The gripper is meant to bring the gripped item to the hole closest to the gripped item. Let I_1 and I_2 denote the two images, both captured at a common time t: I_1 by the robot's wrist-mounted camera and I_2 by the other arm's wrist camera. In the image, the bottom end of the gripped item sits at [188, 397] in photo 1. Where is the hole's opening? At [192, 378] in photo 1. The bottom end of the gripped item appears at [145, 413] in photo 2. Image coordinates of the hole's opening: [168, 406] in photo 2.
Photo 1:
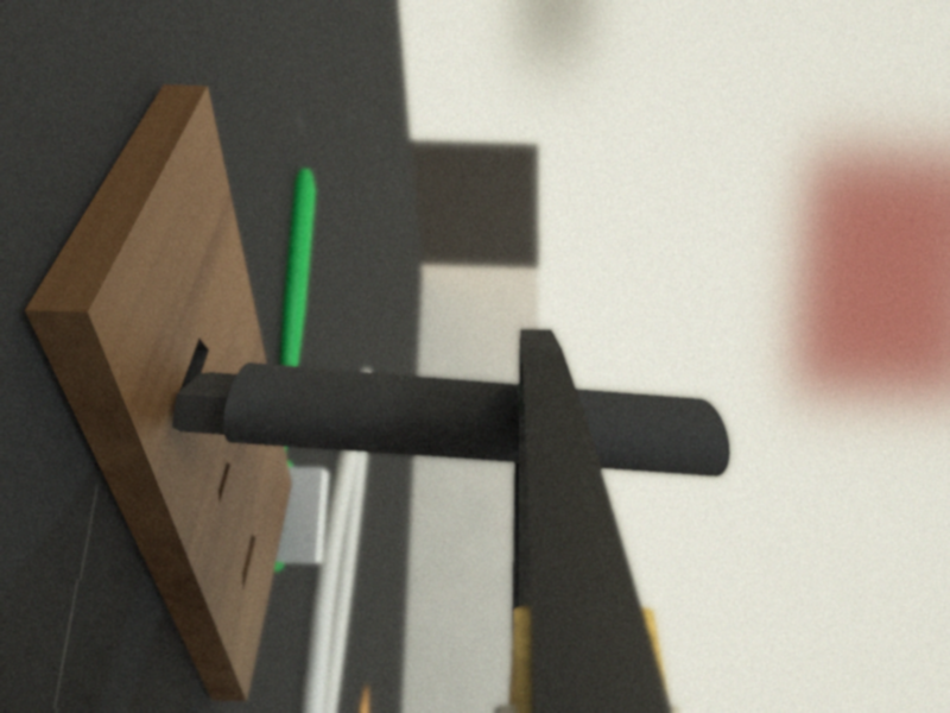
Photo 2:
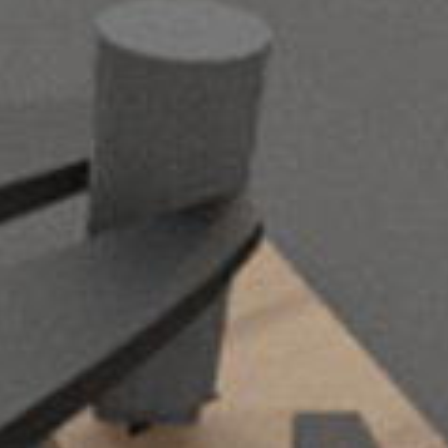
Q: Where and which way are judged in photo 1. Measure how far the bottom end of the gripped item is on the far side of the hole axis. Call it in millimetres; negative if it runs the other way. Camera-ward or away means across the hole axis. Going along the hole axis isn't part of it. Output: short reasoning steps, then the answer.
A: Photo 1: tip at [188, 397], hole at [192, 378]
Photo 2: tip at [145, 413], hole at [168, 406]
Let g be the gap along the axis, d the offset away from photo 1's camera, and s the offset downward in photo 1
s ≈ 2.6 mm
In photo 1 it looks -0.4 mm out along the axis: 0.95 g + 0.32 d = -0.4
In photo 2 it looks -3.3 mm across the axis (right is positive): 0.97 d - 0.24 s = -3.3
Solving: g = 0.5 mm, d = -2.8 mm
Final answer: -2.8
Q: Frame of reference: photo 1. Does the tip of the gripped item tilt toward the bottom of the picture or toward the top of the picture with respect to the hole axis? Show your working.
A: Tip at [188, 397]
50 mm back along its center line: [551, 424]
If it were straight, that would be at [554, 407]
The difference has a component of 17.8 px toward the bottom of the picture
At about 7.23 px/mm, that's 17.8 / 7.23 = 2.5 mm
Its back end leans asin(2.5 / 50) = 3° that way, so its tip points toward the top of the picture
Final answer: up
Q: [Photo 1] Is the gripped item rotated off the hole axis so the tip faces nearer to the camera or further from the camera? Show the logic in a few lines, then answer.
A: Tip at [188, 397]
50 mm back along its center line: [551, 424]
If it were straight, that would be at [554, 407]
The difference has a component of 2.4 px further from the camera
At about 0.85 px/mm, that's 2.4 / 0.85 = 2.8 mm
Its back end leans asin(2.8 / 50) = 3° that way, so its tip points nearer to the camera
Final answer: nearer
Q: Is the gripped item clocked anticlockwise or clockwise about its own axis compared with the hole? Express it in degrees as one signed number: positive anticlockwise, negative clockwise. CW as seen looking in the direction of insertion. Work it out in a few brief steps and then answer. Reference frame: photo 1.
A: Across its tip, its midline runs from [188, 411] to [188, 383]
Matched to the hole, that would run from [190, 406] to [186, 387]
So it's rolled about 31° clockwise
Final answer: -31
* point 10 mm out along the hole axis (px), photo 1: [263, 380]
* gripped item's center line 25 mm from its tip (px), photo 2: [156, 303]
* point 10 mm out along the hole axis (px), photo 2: [170, 362]
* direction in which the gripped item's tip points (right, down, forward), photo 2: [-0.09, 0.55, 0.83]
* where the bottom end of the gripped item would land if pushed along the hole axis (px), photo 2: [145, 415]
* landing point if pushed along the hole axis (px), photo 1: [184, 397]
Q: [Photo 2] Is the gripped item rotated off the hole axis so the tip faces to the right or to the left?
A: left
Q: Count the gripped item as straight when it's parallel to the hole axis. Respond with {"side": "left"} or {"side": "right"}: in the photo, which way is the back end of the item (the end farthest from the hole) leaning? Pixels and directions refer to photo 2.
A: {"side": "right"}
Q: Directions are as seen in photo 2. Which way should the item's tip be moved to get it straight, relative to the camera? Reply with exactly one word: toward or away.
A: toward
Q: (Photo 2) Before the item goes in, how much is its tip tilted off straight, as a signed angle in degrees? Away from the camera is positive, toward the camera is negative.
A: +4°
